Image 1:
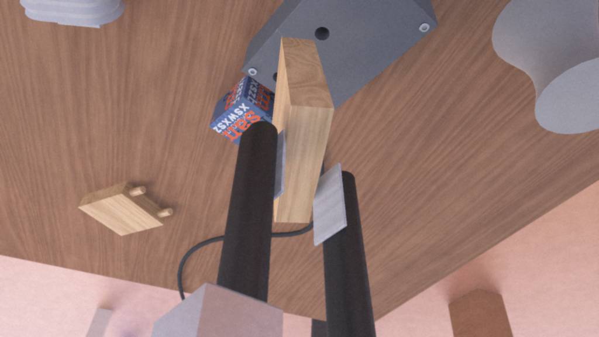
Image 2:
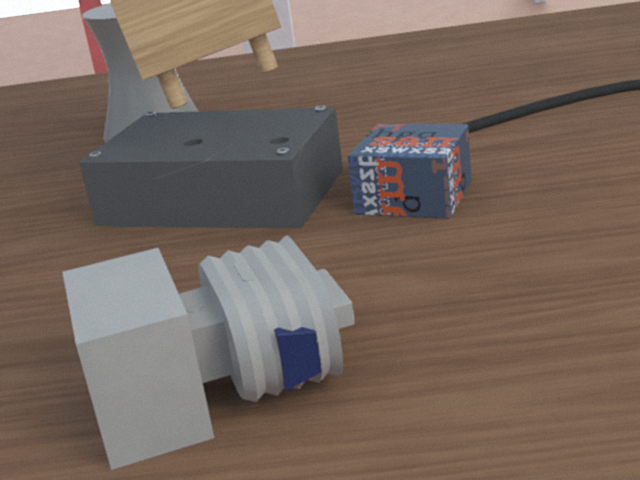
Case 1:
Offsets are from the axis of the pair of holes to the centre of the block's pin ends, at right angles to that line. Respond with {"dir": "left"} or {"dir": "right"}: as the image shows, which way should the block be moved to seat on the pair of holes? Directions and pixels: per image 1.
{"dir": "right"}

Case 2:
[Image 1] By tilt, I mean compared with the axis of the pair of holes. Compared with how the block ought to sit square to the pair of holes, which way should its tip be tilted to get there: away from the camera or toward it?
Toward it

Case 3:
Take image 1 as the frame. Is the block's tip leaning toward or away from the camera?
It's leaning away from the camera.

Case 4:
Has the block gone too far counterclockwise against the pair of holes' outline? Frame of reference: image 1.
Yes

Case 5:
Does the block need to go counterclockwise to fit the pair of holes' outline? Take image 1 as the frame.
No

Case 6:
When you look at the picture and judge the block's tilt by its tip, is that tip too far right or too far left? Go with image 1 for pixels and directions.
The tip is too far left.

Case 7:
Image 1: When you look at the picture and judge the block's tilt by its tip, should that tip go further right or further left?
The tip should go further right.

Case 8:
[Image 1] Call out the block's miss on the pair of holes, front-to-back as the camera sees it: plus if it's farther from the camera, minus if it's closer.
-1.3 mm

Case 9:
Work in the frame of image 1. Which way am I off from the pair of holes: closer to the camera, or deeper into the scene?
Closer to the camera.

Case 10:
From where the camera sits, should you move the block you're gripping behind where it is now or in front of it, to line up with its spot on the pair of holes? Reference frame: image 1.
Behind

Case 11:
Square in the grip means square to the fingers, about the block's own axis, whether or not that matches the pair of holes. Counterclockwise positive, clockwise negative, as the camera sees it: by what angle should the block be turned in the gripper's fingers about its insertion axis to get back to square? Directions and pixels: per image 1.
-31°

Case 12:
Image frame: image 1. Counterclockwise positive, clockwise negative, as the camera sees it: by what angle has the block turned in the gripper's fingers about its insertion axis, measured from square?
31°
